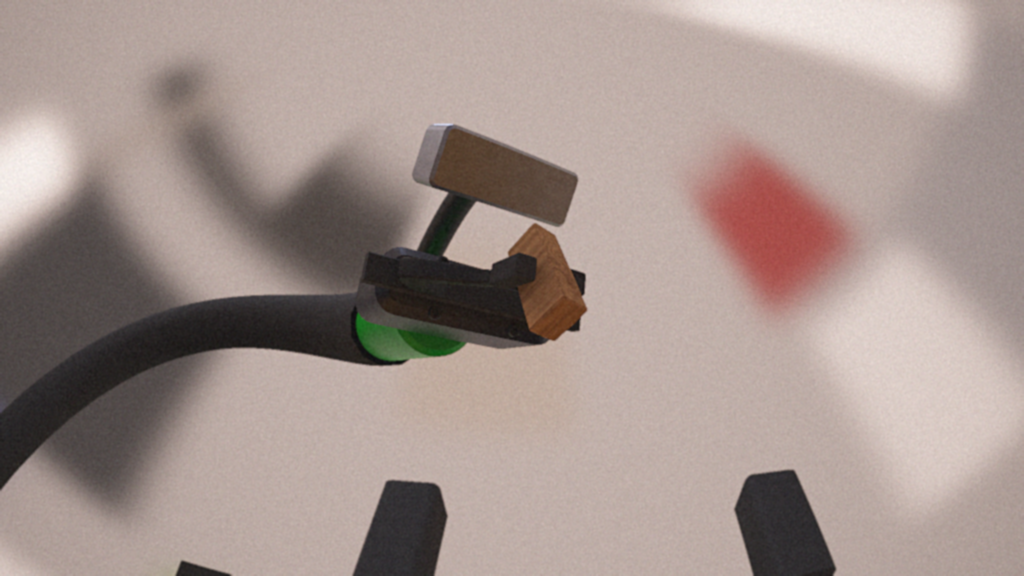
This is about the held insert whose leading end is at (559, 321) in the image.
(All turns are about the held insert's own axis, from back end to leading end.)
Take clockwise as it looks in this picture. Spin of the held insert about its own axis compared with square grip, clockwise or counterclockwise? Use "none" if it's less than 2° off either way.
clockwise

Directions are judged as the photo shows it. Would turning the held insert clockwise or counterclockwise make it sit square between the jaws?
counterclockwise

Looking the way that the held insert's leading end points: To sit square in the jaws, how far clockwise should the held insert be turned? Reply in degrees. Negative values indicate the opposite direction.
+10
